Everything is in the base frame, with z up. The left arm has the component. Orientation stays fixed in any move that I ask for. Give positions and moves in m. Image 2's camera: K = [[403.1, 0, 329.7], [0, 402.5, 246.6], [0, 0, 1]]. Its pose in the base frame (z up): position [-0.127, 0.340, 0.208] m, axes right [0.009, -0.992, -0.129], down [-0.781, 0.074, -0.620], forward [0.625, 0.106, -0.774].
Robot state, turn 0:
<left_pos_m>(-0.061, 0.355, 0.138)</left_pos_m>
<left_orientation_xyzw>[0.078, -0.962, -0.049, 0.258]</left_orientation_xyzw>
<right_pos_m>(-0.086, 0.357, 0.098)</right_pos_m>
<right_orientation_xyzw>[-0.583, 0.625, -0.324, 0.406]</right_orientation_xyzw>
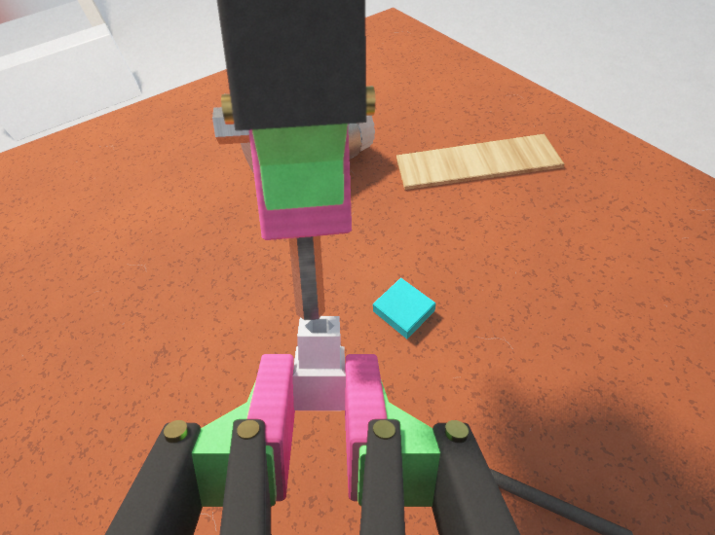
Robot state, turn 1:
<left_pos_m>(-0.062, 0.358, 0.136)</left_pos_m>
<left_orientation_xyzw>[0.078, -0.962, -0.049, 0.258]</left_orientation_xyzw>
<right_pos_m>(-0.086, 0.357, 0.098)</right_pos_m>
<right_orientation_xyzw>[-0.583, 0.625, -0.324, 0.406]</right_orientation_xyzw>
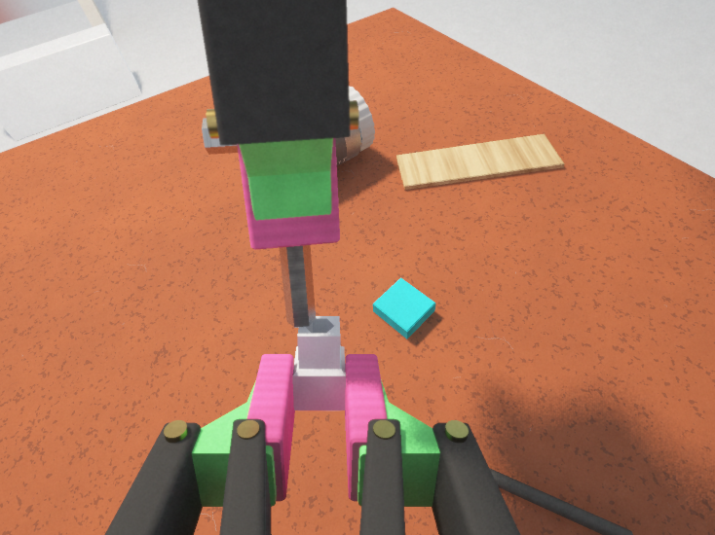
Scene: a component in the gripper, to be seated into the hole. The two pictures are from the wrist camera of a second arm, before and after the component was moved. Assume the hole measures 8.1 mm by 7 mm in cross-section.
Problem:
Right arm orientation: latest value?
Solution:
[-0.583, 0.625, -0.324, 0.406]
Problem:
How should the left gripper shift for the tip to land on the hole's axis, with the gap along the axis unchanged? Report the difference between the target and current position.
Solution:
(0.000, -0.005, -0.001)
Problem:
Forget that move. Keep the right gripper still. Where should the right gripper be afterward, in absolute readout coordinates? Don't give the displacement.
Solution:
(-0.086, 0.357, 0.098)
